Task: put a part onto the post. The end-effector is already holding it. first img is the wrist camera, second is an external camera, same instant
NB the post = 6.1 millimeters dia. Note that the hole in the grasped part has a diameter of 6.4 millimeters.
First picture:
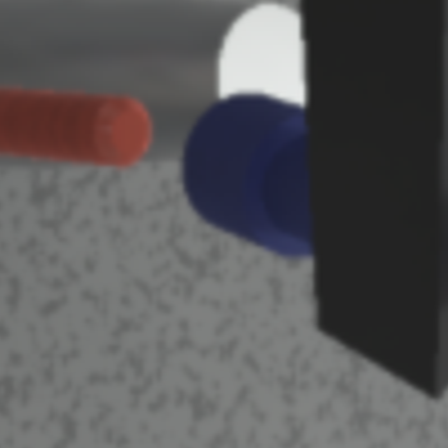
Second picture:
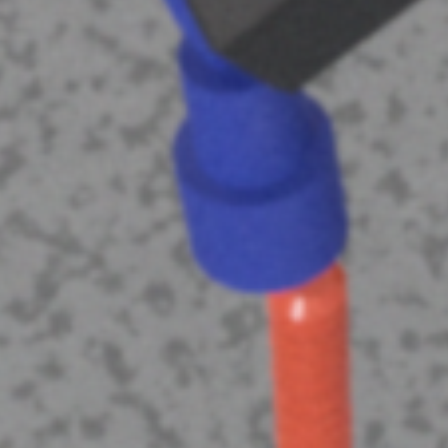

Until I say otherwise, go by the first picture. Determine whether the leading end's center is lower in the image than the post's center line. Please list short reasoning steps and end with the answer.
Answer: Leading end at x=242, y=161, post at x=130, y=132
Gap along the axis ≈ 11.0 mm
Pushed straight on, it lands at x=159, y=152
Its miss has a component of 17.5 px toward the bottom of the picture
Scale that way ≈ 11.66 px/mm
Offset = 17.5 / 11.66 = 1.5 mm
Final answer: yes

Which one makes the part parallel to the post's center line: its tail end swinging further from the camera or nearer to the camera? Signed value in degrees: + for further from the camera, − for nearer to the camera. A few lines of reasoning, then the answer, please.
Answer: If it were straight, the part would be seen about 41° from end-on
It's seen about 34° from end-on
Its tail end leans 41 - 34 = 7° nearer to the camera, so its leading end points further from the camera
Final answer: 7

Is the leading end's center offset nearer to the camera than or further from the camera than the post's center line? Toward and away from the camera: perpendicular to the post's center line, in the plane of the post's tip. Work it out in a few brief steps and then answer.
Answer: The first picture: leading end at x=242, y=161, post at x=130, y=132
The second picture: leading end at x=270, y=234, post at x=306, y=276
Let g be the gap along the axis, d the offset away from the first picture's camera, and s the offset downward in the first picture
s ≈ 1.5 mm
In the first picture it looks 9.4 mm out along the axis: 0.61 g + 0.79 d = 9.4
In the second picture it looks 3.3 mm out along the axis: 0.51 g - 0.81 d + 0.29 s = 3.3
Solving: g = 11.0 mm, d = 3.4 mm
Final answer: further

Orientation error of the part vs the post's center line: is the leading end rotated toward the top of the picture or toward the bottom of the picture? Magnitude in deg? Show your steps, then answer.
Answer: Leading end at x=242, y=161
10 mm back along its center line: x=307, y=185
If it were straight, that would be at x=323, y=169
The difference has a component of 17.9 px toward the bottom of the picture
At about 12.55 px/mm, that's 17.9 / 12.55 = 1.4 mm
Its tail end leans asin(1.4 / 10) = 8° that way, so its leading end points toward the top of the picture
Final answer: 8 deg up
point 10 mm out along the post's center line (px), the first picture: x=204, y=139
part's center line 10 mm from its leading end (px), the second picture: x=253, y=143
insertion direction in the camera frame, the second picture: [0.01, 0.65, 0.76]
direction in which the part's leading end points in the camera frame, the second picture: [0.11, 0.77, 0.63]
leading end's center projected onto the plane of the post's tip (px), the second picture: x=274, y=309
